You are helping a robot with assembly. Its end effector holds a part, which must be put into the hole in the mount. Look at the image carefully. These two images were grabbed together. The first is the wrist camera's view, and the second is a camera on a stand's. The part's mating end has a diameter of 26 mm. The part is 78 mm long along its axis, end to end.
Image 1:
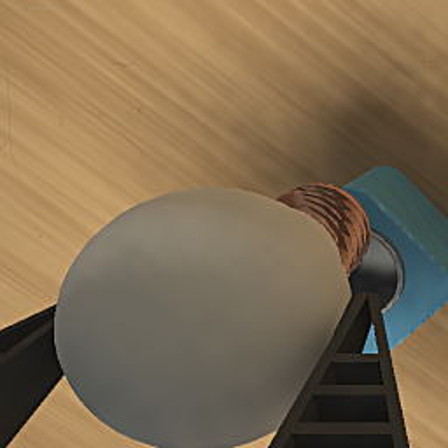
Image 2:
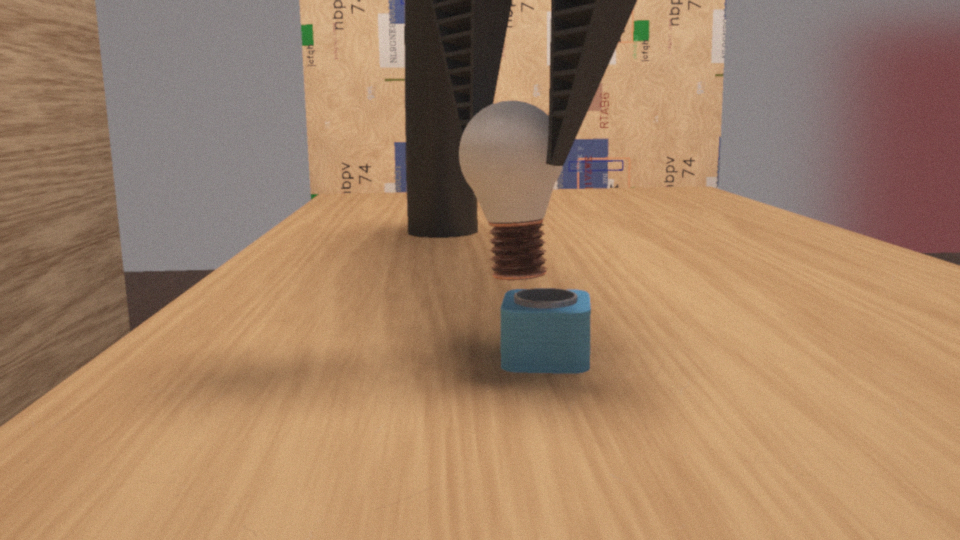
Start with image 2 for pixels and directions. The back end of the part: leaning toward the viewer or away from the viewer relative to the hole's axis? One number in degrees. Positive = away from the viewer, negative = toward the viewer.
2
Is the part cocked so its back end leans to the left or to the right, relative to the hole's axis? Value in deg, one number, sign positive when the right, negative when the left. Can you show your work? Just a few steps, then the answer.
Leading end at [519, 275]
50 mm back along its center line: [512, 165]
If it were straight, that would be at [518, 165]
The difference has a component of 6.6 px to the left
At about 2.24 px/mm, that's 6.6 / 2.24 = 2.9 mm
Its back end leans asin(2.9 / 50) = 3° that way, so its leading end points to the right
Answer: -3
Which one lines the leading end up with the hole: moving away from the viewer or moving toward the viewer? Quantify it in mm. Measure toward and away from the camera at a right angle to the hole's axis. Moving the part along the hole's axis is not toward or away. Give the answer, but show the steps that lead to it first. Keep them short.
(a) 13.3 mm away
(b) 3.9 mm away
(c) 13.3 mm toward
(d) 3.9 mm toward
Image 2: leading end at [519, 275], hole at [545, 294]
Image 1: leading end at [324, 228], hole at [351, 274]
Let g be the gap along the axis, d the offset away from image 2's camera, and s the offset to the right in image 2
s ≈ -12.1 mm
In image 2 it looks 8.8 mm out along the axis: 0.97 g + 0.23 d = 8.8
In image 1 it looks -13.5 mm across the axis (down is positive): 1.0 d + 0.02 s = -13.5
Solving: g = 12.2 mm, d = -13.3 mm
Answer: a
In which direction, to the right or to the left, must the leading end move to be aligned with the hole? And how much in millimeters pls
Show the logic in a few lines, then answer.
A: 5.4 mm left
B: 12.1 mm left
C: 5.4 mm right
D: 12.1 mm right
Leading end at [519, 275], hole at [545, 294]
Gap along the axis ≈ 12.3 mm
Pushed straight in, it lands at [519, 301]
Its miss has a component of 26.0 px to the left
Scale that way ≈ 2.14 px/mm
Offset = 26.0 / 2.14 = 12.1 mm
Answer: D
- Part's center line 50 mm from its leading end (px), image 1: [231, 304]
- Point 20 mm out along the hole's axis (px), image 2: [545, 253]
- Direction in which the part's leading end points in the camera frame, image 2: [0.07, 0.98, 0.16]
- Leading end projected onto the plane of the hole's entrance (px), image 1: [342, 215]
